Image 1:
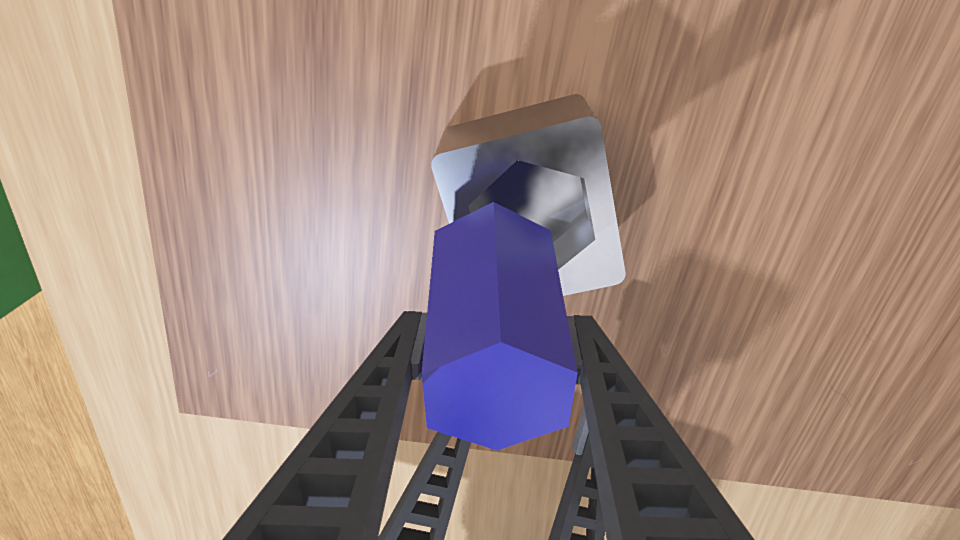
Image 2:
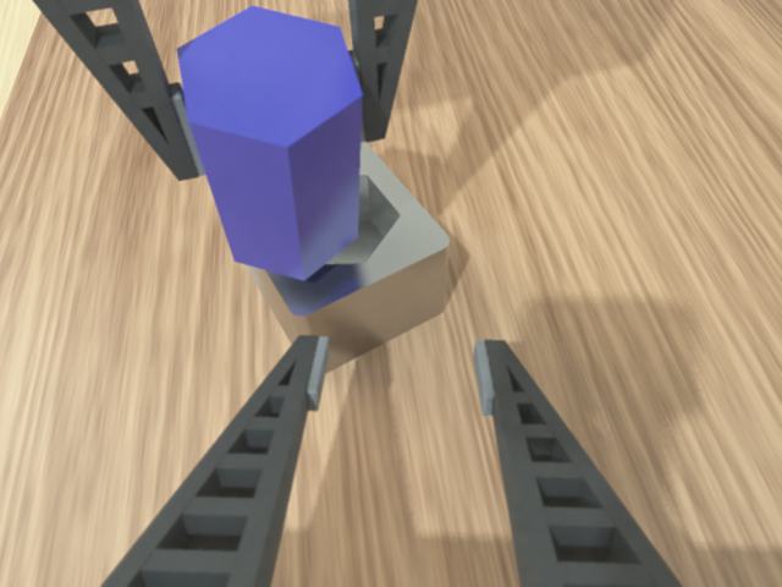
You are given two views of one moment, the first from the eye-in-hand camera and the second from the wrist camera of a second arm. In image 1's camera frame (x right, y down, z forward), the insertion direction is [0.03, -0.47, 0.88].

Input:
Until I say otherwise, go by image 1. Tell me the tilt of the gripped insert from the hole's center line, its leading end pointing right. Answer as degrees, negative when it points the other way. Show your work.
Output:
Leading end at (492, 257)
50 mm back along its center line: (498, 398)
If it were straight, that would be at (487, 365)
The difference has a component of 9.1 px right
At about 4.71 px/mm, that's 9.1 / 4.71 = 1.9 mm
Its rear end leans asin(1.9 / 50) = 2° that way, so its leading end points left
So: -2

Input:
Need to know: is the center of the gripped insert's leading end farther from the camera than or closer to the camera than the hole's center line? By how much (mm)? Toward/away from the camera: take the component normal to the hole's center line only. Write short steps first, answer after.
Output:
Image 1: leading end at (492, 257), hole at (532, 222)
Image 2: leading end at (290, 219), hole at (331, 217)
Let g be the gap along the axis, d the offset away from image 1's camera, and s the offset to the right in image 1
s ≈ -12.0 mm
In image 1 it looks 8.4 mm out along the axis: 0.4 g + 0.91 d + 0.08 s = 8.4
In image 2 it looks 1.0 mm out along the axis: 0.69 g - 0.71 d + 0.11 s = 1.0
Solving: g = 9.6 mm, d = 6.1 mm
So: 6.1 mm farther

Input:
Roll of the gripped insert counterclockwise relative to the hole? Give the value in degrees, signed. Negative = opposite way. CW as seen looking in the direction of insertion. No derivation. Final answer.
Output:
-15

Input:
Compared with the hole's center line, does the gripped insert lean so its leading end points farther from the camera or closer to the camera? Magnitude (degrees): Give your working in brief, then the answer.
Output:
Leading end at (492, 257)
50 mm back along its center line: (498, 398)
If it were straight, that would be at (487, 365)
The difference has a component of 36.2 px farther from the camera
At about 3.72 px/mm, that's 36.2 / 3.72 = 9.7 mm
Its rear end leans asin(9.7 / 50) = 11° that way, so its leading end points closer to the camera
So: 11° closer
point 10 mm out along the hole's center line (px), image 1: (534, 237)
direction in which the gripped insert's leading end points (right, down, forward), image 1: [-0.02, -0.64, 0.77]
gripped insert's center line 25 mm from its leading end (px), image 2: (281, 159)
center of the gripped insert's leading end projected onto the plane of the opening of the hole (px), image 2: (295, 243)
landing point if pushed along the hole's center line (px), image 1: (493, 242)
